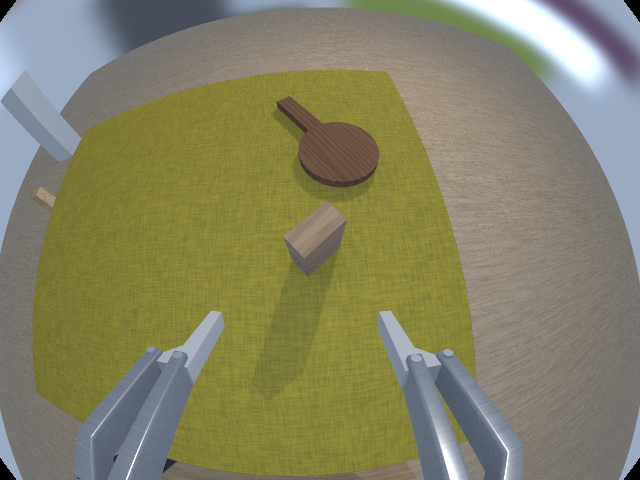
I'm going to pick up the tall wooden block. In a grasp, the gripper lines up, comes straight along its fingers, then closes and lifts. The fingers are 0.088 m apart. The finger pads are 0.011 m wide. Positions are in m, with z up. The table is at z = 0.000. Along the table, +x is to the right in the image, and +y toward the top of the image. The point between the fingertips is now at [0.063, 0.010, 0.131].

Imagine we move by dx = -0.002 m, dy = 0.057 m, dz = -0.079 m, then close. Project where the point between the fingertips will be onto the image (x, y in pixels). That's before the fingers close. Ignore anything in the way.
[304, 260]

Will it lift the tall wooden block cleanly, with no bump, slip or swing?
No

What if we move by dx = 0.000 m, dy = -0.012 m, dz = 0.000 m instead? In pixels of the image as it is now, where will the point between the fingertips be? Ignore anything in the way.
[298, 343]

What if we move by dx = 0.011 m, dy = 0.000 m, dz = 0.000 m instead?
[318, 322]

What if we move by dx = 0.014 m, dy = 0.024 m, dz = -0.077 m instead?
[322, 296]

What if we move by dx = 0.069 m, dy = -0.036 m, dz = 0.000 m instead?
[419, 377]
